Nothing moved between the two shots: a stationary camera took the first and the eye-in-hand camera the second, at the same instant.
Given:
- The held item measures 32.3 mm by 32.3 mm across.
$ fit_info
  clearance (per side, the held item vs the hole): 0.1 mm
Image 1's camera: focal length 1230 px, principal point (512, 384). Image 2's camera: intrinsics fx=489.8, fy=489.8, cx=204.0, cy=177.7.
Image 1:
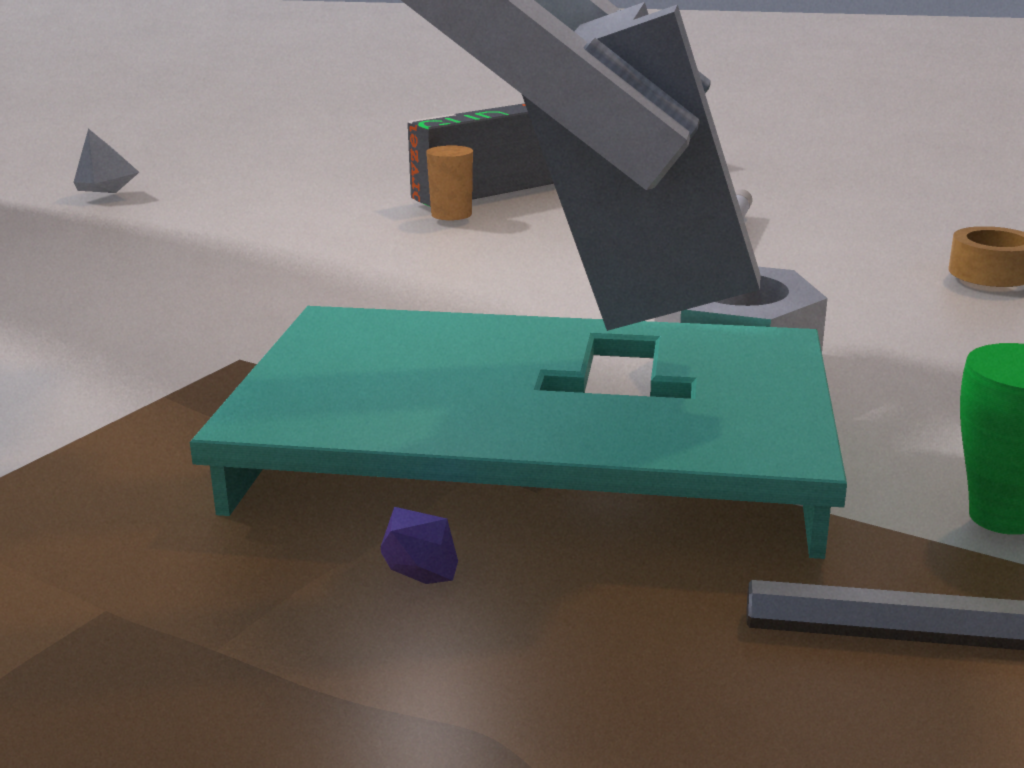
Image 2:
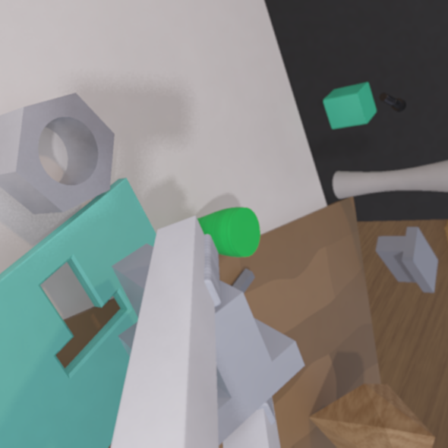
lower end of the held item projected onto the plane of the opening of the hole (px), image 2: (110, 288)
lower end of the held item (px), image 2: (148, 292)
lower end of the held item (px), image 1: (687, 282)
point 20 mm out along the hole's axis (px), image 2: (115, 312)
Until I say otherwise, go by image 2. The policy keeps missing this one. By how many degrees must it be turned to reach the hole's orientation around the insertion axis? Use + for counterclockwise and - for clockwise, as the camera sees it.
3°
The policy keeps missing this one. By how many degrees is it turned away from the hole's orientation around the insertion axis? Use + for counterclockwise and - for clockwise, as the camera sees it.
-3°
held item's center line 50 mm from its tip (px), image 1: (613, 58)
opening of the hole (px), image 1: (619, 362)
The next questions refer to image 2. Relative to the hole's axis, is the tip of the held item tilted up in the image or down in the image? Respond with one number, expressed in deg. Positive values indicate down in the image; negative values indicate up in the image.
-15
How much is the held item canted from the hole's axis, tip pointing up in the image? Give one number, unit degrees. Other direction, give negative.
15
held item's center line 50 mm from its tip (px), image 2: (228, 348)
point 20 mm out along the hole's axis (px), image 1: (622, 278)
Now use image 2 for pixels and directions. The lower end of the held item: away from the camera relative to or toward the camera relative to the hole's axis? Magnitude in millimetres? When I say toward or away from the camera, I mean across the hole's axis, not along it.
away, 12.2 mm
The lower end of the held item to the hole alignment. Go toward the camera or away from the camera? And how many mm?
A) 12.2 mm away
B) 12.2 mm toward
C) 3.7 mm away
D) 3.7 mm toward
B
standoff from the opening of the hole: 21.0 mm
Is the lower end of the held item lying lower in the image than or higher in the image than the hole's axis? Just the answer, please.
higher
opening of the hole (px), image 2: (80, 306)
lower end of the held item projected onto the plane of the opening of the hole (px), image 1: (682, 372)
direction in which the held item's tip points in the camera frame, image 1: [0.35, 0.87, 0.34]
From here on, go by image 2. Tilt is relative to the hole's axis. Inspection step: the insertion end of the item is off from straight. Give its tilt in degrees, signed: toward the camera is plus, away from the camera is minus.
-13°
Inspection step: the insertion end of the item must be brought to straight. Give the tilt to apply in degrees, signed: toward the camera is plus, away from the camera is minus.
13°
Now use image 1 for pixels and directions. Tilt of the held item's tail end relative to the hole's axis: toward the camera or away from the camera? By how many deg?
0 degrees
